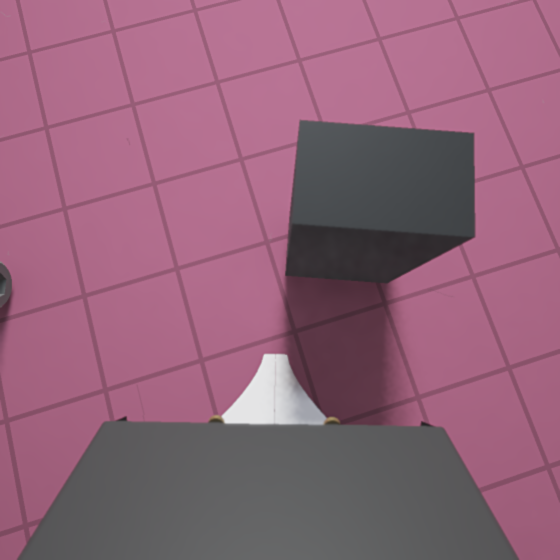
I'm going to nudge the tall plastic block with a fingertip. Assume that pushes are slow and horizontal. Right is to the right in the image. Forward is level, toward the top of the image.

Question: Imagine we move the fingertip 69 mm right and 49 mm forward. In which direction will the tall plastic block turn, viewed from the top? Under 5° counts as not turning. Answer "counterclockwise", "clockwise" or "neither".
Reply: counterclockwise

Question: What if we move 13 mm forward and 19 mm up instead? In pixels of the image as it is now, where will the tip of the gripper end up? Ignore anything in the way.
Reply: (275, 328)

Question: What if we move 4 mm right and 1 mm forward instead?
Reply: (283, 355)

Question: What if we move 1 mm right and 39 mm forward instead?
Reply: (277, 274)

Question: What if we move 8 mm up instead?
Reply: (275, 358)
